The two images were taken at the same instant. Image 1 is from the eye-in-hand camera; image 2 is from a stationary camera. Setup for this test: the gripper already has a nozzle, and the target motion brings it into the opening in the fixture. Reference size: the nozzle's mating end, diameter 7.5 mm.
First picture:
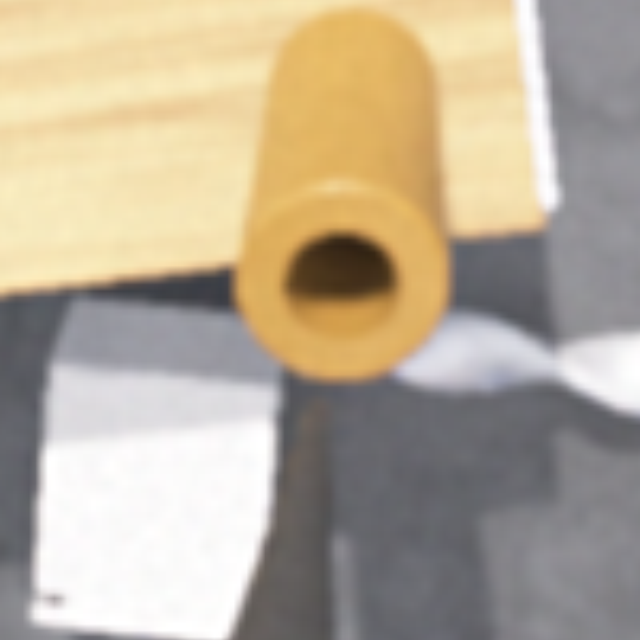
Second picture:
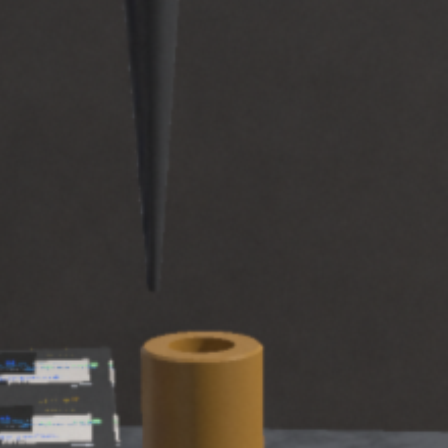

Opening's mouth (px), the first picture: (342, 285)
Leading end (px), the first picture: (318, 406)
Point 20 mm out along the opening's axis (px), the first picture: (335, 403)
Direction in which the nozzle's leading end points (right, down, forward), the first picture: [0.04, -0.36, 0.93]
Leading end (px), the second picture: (153, 290)
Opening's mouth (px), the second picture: (201, 345)
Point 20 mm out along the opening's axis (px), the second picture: (199, 186)
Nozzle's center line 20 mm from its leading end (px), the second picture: (152, 132)
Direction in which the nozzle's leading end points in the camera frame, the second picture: [0.01, 0.99, 0.11]
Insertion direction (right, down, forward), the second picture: [0.01, 0.99, 0.15]
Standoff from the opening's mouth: 6.3 mm
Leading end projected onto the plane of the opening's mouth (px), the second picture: (154, 340)
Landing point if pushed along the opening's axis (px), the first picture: (321, 369)

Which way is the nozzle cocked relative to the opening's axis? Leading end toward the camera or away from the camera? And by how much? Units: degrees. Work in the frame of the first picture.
0.2° toward

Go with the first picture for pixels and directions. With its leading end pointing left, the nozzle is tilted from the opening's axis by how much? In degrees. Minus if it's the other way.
-2.1

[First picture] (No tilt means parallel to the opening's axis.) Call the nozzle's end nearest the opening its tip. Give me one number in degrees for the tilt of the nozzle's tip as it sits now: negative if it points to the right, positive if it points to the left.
-2.1°

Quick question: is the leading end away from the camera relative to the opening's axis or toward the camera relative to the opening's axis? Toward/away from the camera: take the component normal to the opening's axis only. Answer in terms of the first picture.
Away

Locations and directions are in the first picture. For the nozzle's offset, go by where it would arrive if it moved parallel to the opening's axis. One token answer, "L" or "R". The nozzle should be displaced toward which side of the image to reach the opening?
R

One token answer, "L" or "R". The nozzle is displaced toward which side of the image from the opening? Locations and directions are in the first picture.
L
